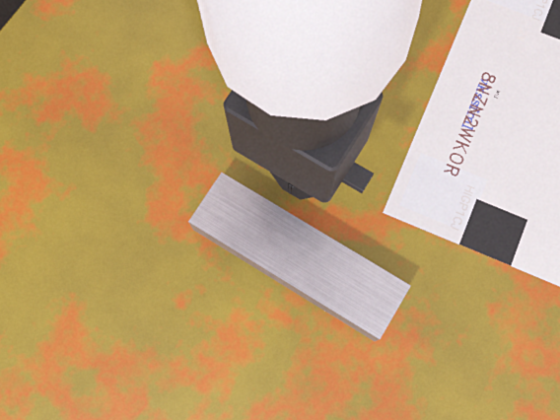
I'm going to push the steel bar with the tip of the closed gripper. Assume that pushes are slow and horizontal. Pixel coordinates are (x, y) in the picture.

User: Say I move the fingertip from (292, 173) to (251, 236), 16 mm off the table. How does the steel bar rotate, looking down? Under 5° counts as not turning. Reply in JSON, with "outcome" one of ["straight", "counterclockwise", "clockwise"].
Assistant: {"outcome": "counterclockwise"}
